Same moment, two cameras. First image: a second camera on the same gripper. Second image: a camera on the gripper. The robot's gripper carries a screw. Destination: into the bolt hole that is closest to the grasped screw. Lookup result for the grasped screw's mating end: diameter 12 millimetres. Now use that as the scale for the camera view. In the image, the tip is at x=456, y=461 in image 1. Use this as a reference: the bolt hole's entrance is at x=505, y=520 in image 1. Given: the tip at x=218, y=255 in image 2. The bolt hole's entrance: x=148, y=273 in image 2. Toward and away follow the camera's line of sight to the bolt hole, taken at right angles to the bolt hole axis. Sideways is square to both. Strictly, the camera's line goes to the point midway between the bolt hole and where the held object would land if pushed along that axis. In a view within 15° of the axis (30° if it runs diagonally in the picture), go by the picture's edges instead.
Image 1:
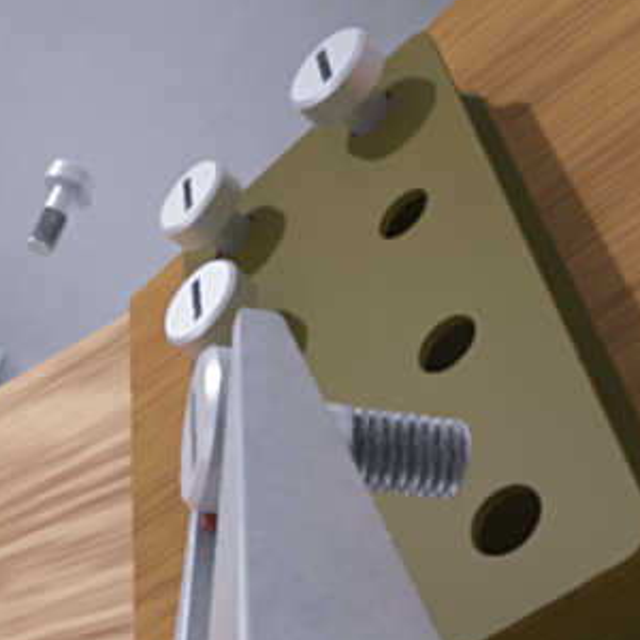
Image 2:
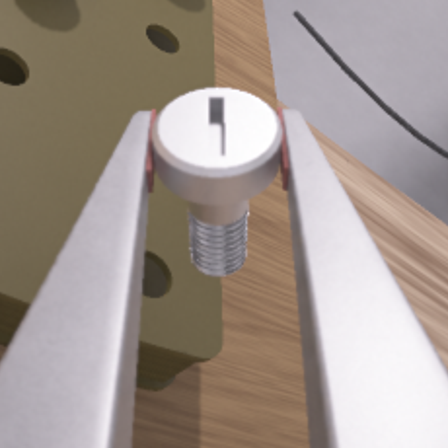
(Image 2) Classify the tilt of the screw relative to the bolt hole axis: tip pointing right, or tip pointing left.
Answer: right
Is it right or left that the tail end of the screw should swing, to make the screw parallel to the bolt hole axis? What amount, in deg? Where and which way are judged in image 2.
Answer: right, 28°
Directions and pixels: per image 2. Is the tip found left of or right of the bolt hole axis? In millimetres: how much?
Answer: right, 7.4 mm
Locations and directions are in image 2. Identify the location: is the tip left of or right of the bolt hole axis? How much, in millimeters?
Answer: right, 7.4 mm
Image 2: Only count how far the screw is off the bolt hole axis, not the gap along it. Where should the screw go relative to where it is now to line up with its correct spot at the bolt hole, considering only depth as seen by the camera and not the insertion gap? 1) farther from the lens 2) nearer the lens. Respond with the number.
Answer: 1
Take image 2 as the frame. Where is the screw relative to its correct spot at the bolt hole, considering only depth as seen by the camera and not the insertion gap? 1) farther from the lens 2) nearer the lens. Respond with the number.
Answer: 2
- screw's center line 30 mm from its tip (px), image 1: x=253, y=435
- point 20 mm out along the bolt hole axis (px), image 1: x=431, y=458
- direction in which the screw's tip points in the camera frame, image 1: [0.98, 0.11, 0.16]
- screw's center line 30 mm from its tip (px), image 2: x=217, y=158
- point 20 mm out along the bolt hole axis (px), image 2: x=194, y=232
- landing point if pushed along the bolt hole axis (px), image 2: x=164, y=300
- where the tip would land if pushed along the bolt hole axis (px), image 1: x=539, y=532
